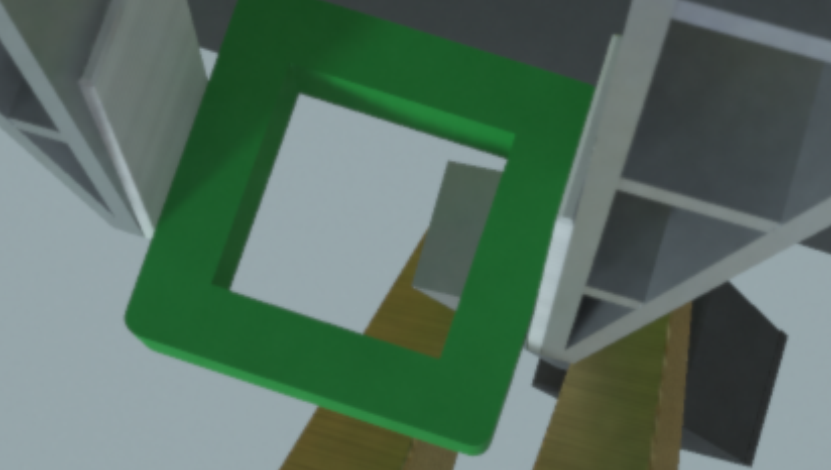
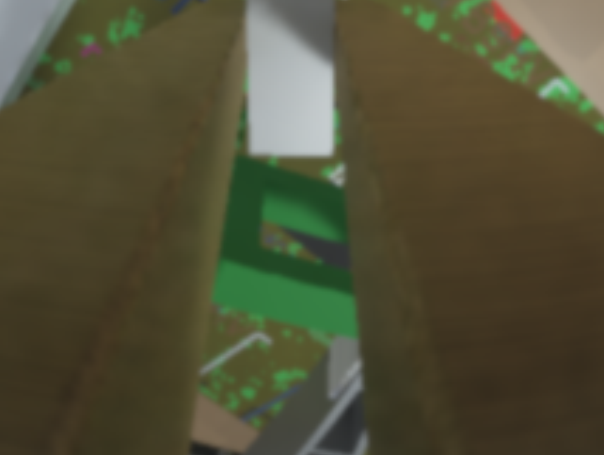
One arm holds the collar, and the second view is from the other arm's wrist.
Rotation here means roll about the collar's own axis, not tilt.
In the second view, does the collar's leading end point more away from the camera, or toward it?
toward
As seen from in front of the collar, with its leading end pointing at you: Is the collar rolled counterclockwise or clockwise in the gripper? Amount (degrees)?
2° counterclockwise
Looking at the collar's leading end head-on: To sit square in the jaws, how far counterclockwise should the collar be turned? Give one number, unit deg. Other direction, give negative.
-2
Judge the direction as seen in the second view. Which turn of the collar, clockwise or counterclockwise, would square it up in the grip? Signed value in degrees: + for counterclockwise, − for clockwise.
-2
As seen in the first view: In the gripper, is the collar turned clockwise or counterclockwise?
clockwise
